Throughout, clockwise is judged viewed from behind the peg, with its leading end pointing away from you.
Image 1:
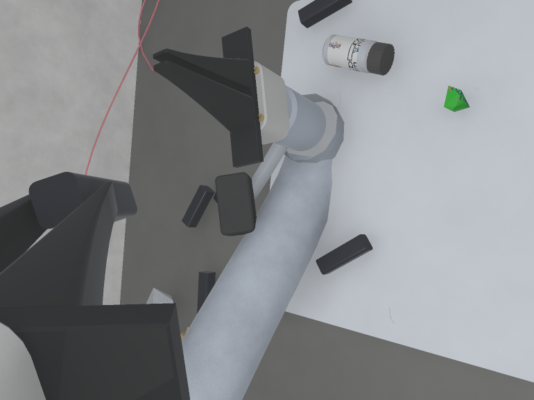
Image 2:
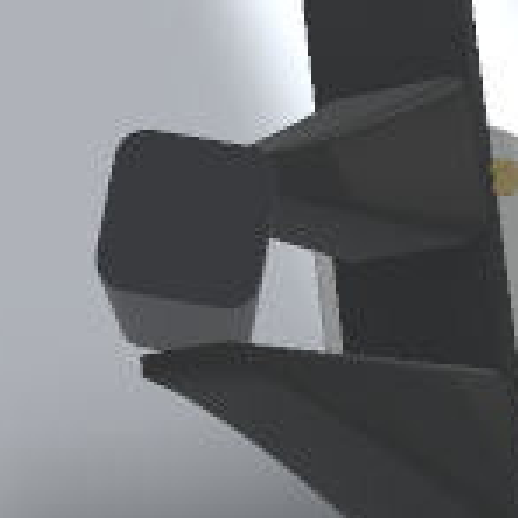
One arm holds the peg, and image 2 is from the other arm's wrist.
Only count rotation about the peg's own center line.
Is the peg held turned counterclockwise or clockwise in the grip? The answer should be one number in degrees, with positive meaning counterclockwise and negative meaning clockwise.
+17
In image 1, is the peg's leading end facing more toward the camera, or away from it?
away
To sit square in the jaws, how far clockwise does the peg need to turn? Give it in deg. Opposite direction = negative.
+17
